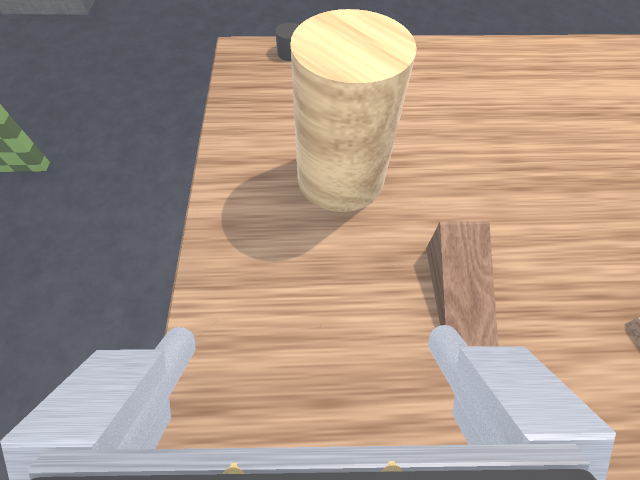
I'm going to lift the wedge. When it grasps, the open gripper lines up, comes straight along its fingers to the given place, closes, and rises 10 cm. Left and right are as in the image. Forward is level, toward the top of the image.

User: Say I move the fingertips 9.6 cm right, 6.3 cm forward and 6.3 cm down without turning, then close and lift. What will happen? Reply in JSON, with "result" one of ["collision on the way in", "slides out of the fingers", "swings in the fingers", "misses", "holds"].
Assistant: {"result": "holds"}

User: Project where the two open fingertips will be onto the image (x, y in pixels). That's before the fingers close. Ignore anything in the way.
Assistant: (388, 273) and (536, 272)

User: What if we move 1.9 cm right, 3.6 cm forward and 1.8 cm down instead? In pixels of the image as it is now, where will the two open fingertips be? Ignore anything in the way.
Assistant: (255, 281) and (445, 280)

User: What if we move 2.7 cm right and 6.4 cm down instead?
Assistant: (274, 375) and (445, 373)

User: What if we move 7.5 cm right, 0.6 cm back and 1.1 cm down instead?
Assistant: (376, 364) and (596, 362)

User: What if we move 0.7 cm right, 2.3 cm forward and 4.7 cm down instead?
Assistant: (239, 325) and (412, 323)
